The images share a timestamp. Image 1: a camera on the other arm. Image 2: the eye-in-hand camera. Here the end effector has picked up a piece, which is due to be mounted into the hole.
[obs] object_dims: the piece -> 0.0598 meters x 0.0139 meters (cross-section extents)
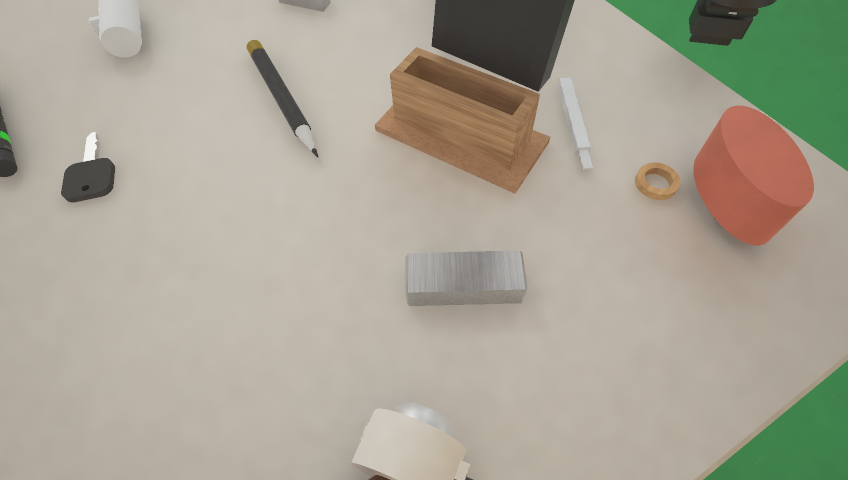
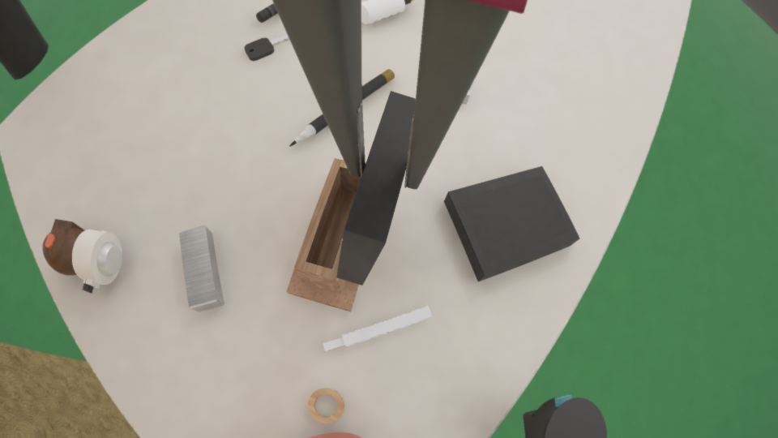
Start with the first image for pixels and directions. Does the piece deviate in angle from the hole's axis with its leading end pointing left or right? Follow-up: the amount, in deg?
Left, 5°
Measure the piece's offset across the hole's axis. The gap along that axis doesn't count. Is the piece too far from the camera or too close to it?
Too far from the camera, by 14.2 mm.
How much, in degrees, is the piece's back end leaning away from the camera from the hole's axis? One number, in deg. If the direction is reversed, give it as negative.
+4
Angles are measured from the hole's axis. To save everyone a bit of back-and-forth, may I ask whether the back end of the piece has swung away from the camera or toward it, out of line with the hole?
Away
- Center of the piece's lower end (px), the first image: (489, 62)
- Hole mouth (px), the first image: (463, 83)
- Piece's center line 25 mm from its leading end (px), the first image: (499, 14)
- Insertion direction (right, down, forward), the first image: [0.03, 0.53, 0.85]
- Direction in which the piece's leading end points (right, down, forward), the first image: [-0.07, 0.59, 0.81]
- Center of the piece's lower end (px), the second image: (365, 229)
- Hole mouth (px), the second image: (335, 214)
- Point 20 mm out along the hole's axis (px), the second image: (333, 198)
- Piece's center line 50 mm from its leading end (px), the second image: (377, 191)
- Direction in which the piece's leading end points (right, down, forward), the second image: [-0.16, 0.34, 0.93]
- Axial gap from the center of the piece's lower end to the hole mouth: 2.3 mm
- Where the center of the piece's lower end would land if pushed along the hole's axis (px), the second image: (365, 230)
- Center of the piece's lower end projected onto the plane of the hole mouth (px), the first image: (489, 65)
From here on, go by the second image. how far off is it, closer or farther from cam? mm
closer, 10.5 mm
